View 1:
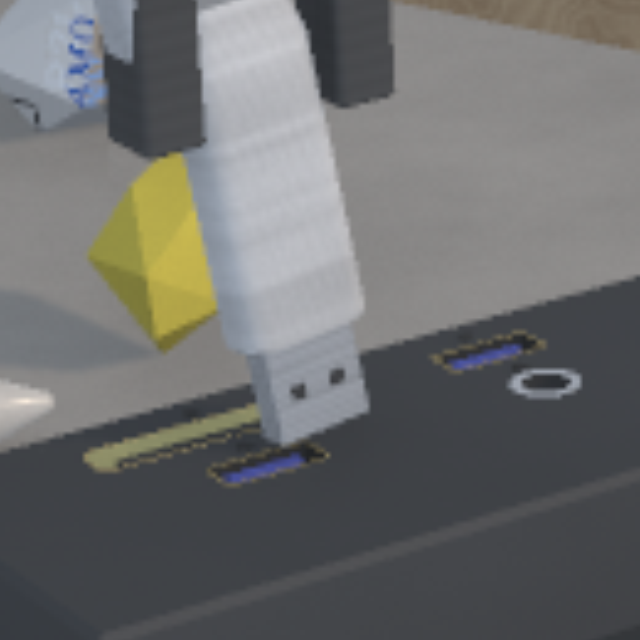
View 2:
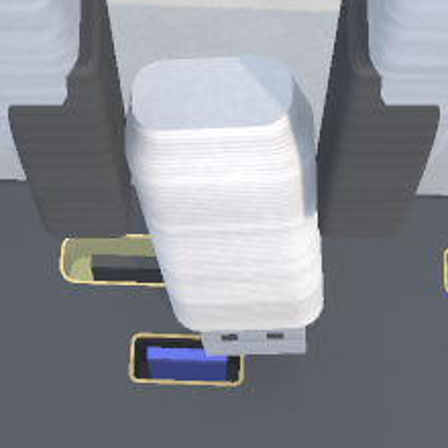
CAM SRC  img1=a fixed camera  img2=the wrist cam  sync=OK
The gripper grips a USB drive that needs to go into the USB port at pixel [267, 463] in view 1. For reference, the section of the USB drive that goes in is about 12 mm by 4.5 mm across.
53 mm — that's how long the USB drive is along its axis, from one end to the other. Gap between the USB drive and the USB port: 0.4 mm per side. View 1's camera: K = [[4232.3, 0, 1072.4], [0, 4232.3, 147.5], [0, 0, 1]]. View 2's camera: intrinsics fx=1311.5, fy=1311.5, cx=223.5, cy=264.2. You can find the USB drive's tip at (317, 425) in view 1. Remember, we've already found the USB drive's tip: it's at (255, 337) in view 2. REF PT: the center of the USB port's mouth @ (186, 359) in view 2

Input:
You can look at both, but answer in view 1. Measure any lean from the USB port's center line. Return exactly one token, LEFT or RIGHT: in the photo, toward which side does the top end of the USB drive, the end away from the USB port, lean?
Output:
LEFT

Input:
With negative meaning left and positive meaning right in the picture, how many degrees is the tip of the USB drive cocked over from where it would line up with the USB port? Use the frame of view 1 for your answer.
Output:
9°

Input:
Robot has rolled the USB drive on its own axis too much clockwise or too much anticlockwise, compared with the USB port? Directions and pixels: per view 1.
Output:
anticlockwise

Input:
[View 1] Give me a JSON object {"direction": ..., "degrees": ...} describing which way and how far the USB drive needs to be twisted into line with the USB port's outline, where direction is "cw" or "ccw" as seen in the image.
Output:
{"direction": "cw", "degrees": 2}

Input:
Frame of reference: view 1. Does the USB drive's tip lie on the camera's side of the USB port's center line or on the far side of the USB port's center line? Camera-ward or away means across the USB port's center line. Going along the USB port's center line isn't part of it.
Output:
far side

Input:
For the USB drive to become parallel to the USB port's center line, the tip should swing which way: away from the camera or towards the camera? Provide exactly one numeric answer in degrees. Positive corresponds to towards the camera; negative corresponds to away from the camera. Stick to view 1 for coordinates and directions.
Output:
-2

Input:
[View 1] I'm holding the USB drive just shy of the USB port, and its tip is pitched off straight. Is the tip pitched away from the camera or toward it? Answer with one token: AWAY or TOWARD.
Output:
TOWARD

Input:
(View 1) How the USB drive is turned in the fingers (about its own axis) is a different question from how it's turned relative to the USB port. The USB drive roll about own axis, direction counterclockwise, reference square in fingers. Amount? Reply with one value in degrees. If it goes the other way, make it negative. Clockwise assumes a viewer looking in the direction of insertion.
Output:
0
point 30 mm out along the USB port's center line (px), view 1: (253, 219)
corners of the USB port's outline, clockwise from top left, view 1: (207, 470), (304, 442), (328, 456), (230, 485)
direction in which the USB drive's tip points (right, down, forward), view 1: [0.14, 0.94, 0.32]
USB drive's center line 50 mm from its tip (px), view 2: (215, 112)
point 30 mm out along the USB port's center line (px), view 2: (183, 279)
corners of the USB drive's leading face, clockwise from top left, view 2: (206, 322), (305, 318), (306, 353), (205, 356)
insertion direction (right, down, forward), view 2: [-0.02, 0.33, 0.94]
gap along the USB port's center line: 1.7 mm
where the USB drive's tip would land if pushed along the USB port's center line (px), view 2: (255, 341)
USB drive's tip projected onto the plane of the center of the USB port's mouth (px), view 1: (318, 438)

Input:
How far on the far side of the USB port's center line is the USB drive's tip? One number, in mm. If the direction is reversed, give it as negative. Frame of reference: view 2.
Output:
2.6

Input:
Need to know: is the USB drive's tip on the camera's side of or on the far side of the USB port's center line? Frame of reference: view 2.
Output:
far side
